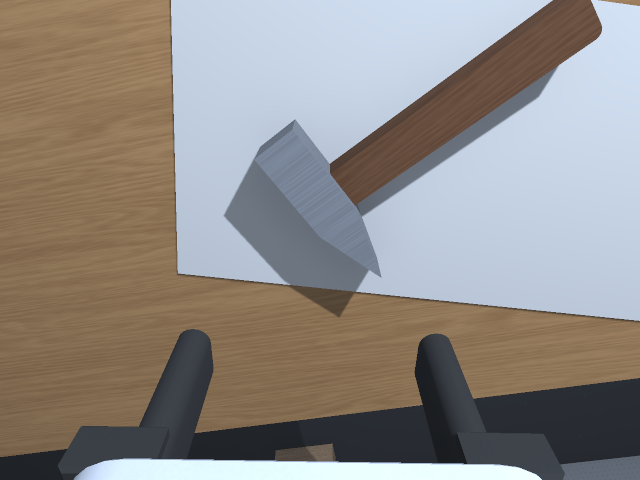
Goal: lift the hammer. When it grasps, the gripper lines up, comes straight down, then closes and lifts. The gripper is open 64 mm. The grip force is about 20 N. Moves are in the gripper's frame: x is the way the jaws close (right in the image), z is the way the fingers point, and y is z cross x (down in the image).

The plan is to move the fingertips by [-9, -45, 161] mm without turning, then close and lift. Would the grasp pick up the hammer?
No.

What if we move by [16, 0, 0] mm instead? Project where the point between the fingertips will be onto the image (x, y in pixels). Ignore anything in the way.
[365, 355]

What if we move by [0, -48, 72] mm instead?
[318, 146]
